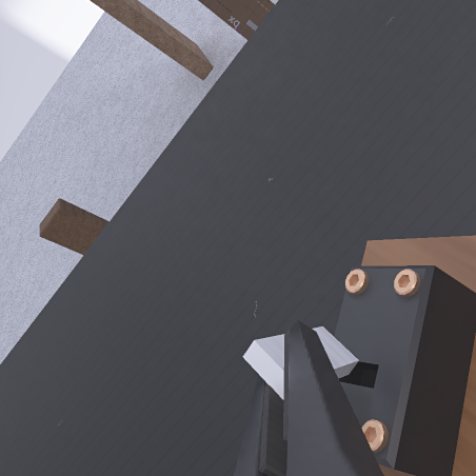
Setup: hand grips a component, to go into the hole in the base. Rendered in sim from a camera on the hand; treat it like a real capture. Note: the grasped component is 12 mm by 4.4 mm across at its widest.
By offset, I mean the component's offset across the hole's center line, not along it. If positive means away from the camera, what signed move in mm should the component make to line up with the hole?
+0.7 mm
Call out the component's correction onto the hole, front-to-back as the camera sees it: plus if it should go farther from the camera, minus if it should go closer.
+0.7 mm
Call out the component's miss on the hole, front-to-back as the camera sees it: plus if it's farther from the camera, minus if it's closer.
-0.7 mm
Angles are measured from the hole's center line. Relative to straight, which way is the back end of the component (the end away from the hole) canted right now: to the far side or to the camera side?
Camera side
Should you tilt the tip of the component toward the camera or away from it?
toward
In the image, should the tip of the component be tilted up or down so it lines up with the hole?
down
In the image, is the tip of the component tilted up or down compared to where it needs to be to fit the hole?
up
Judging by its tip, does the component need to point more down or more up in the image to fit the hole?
down
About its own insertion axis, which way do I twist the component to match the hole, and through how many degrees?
Counterclockwise, through 34.5 degrees.
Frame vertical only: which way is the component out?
Toward the top
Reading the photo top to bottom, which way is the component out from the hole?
Toward the top
